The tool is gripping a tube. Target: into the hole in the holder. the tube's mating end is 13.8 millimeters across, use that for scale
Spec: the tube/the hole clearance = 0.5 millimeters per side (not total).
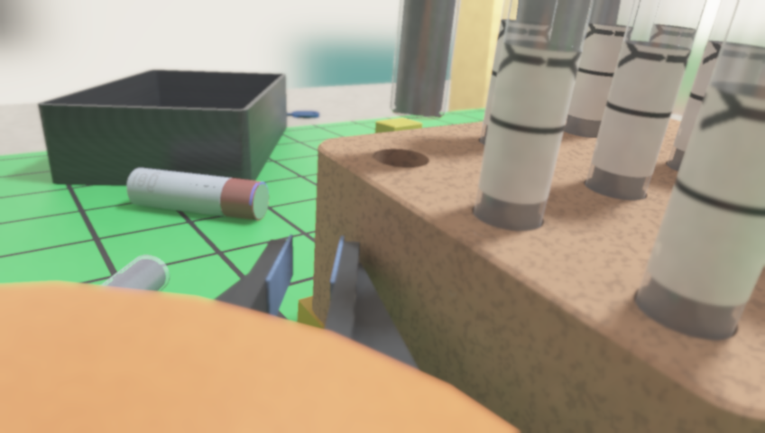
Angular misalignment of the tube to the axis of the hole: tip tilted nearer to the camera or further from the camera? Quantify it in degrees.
0°

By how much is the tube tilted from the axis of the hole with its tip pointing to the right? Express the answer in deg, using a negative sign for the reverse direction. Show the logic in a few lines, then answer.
Tip at [417, 113]
20 mm back along its center line: [426, 28]
If it were straight, that would be at [426, 28]
The difference has a component of 0.1 px to the left
At about 4.31 px/mm, that's 0.1 / 4.31 = 0.0 mm
Its tail end leans asin(0.0 / 20) = 0° that way
Answer: 0

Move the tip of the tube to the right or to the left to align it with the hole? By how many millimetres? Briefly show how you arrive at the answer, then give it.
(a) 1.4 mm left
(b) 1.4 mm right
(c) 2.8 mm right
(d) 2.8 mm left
Tip at [417, 113], hole at [400, 157]
Gap along the axis ≈ 11.8 mm
Pushed straight in, it lands at [411, 158]
Its miss has a component of 11.0 px to the right
Scale that way ≈ 3.89 px/mm
Offset = 11.0 / 3.89 = 2.8 mm
Answer: d
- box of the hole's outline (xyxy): [372, 148, 429, 167]
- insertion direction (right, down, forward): [-0.09, 0.90, 0.42]
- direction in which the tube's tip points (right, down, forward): [-0.08, 0.90, 0.43]
